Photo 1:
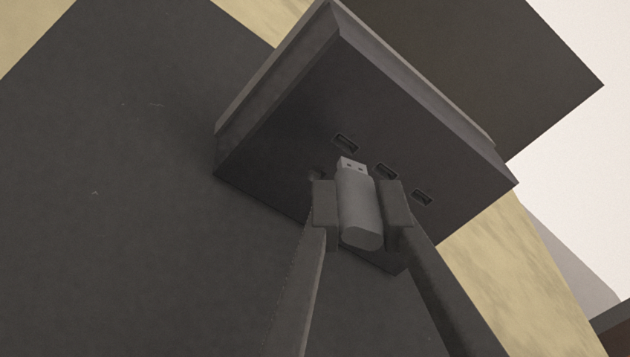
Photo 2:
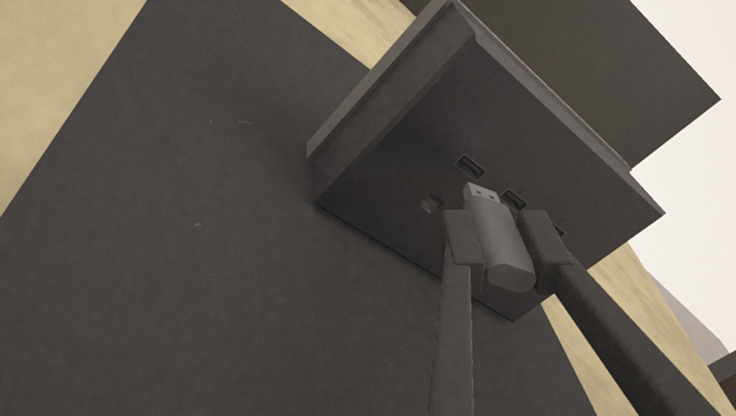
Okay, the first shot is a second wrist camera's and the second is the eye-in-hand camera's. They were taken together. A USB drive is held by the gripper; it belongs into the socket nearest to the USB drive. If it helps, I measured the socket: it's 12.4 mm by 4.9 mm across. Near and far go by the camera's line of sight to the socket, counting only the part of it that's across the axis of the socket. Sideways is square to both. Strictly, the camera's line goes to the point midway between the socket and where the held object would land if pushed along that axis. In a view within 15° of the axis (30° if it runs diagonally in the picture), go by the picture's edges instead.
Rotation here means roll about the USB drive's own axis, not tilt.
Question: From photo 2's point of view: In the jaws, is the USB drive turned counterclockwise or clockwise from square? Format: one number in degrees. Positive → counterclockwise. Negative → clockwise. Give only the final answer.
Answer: -23
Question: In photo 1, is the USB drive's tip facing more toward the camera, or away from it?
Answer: away
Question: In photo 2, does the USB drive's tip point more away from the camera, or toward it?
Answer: away
